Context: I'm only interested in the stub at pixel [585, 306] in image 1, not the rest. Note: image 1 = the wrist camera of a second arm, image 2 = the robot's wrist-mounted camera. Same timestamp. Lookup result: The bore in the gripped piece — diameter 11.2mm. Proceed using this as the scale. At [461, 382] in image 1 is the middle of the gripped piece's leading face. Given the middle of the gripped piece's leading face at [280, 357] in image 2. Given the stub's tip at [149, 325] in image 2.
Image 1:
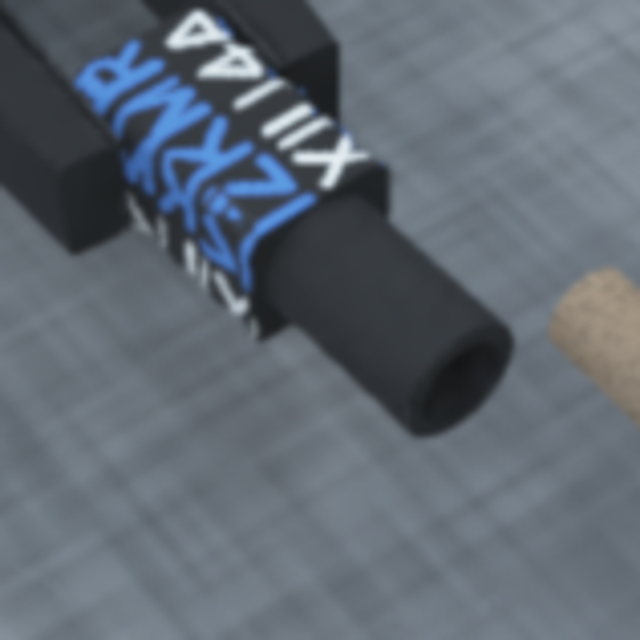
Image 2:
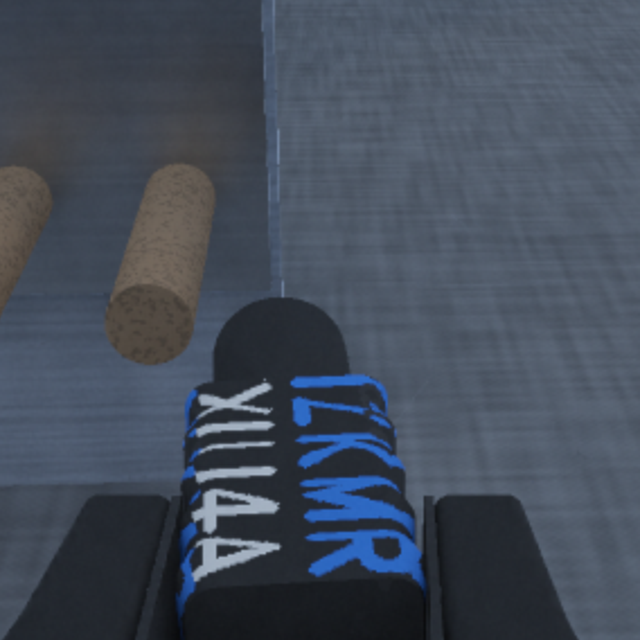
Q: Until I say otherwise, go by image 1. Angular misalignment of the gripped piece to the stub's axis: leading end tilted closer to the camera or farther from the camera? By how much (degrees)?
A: farther, 1°

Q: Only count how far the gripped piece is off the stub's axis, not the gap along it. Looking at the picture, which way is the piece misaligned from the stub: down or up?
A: Down

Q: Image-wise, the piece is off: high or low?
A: Low

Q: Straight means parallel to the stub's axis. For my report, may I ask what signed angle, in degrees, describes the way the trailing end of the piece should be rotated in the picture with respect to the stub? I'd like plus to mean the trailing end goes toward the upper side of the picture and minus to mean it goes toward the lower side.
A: +3°

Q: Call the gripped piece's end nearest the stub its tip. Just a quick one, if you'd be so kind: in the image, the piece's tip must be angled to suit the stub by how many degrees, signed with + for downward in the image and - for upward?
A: +3°

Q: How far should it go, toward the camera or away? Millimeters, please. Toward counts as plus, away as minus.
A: -4.7 mm

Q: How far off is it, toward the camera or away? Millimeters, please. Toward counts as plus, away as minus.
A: +4.7 mm

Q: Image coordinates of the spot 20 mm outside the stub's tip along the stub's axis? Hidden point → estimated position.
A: [473, 200]

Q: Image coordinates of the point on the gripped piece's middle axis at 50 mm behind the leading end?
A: [189, 133]

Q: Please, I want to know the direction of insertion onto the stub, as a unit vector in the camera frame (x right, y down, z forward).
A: [0.58, 0.67, -0.47]

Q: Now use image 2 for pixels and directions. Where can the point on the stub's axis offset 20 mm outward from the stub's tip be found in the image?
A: [130, 401]

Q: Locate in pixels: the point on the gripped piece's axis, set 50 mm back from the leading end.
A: [300, 599]

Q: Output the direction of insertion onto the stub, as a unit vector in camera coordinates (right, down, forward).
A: [-0.05, -0.40, 0.91]

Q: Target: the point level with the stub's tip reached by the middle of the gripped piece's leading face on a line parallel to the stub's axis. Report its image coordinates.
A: [280, 350]

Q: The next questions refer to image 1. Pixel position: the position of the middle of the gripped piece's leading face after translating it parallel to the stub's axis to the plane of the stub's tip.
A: [472, 393]
